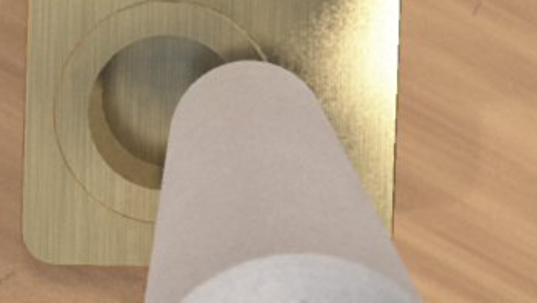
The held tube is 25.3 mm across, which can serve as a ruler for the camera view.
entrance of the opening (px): [166, 112]
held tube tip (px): [248, 139]
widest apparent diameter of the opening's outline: 157 px
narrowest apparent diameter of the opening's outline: 154 px
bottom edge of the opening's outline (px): [166, 190]
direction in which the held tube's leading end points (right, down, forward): [-0.08, -0.05, 1.00]
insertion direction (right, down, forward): [-0.04, -0.01, 1.00]

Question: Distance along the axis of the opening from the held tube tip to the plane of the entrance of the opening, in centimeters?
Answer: Unclear from nearly end-on: probably 0.50 to 2.50 cm. A side view would help.
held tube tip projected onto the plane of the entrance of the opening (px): [248, 127]

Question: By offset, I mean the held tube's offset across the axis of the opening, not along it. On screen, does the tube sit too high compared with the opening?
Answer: No

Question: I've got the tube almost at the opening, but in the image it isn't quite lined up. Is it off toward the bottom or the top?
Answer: bottom

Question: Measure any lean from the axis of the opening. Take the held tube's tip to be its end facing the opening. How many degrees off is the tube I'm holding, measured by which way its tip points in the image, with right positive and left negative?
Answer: -2°

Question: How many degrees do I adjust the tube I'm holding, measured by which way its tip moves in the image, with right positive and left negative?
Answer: 2°

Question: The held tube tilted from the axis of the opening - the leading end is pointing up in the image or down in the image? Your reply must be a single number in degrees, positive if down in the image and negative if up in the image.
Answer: -2

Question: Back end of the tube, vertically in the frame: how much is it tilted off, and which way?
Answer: 2°, down
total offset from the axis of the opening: 1.41 cm
